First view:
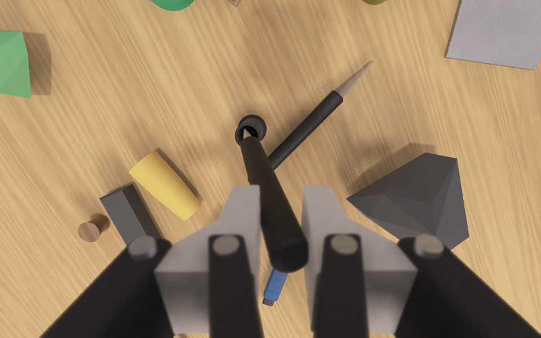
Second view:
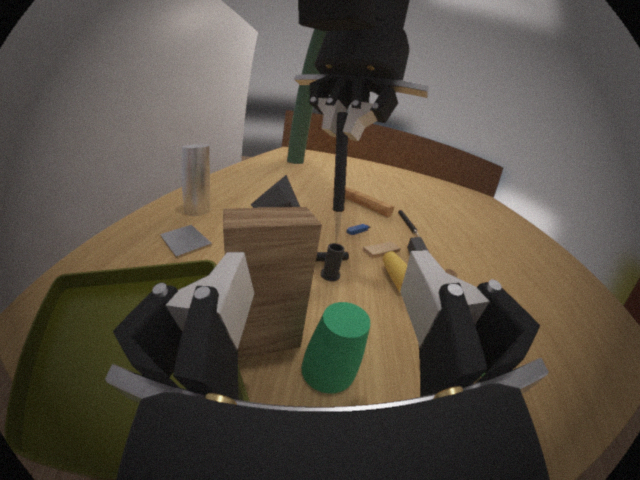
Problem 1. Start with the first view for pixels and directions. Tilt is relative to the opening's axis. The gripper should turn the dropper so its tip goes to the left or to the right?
So the tip goes to the right.
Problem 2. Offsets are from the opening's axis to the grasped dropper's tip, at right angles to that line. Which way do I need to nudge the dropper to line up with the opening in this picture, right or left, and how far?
Right, 0.9 mm
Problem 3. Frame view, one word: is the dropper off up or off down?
up
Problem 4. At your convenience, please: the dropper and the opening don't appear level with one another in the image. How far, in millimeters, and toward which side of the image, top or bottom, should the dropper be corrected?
Toward the bottom, 4.2 mm
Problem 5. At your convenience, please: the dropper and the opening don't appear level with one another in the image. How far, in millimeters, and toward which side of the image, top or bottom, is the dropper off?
Toward the top, 4.2 mm
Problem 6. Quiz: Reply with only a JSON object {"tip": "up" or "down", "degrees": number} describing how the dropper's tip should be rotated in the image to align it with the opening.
{"tip": "down", "degrees": 7}
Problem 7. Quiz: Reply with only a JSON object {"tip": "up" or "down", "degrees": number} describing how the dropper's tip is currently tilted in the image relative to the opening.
{"tip": "up", "degrees": 7}
